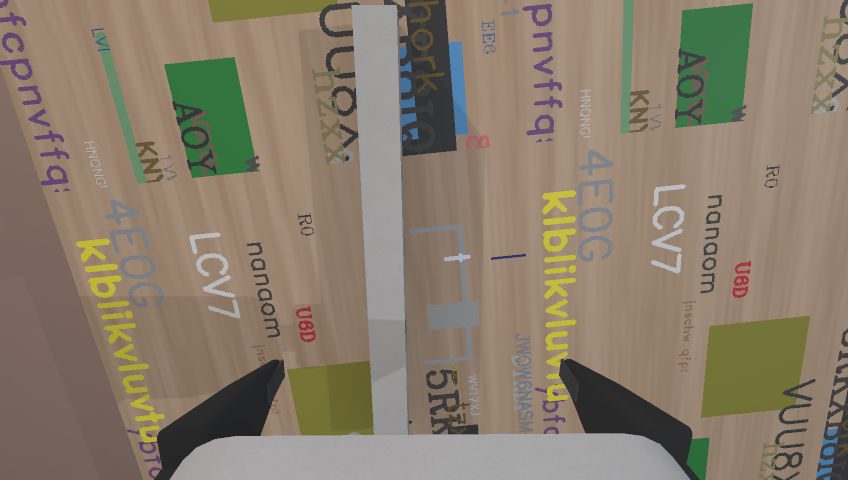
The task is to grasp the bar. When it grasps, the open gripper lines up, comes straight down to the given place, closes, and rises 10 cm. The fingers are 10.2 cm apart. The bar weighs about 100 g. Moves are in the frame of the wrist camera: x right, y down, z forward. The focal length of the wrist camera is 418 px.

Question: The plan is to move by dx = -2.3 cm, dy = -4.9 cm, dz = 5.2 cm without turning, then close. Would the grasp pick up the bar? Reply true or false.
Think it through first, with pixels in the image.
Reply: Open fingertips: (272, 236) and (479, 237)
Their height above the table: 1.2 cm
Way in: clear.
The fingers overlap it by 1.9 cm from their tips.
Width at the pads: 1.7 cm
Once gripped, the pads press on it head-on.
Weight: about 100 g
Center of mass: (386, 255), 0.8 cm horizontally from the middle of where it's gripped
The pads can hold that.
Answer: true
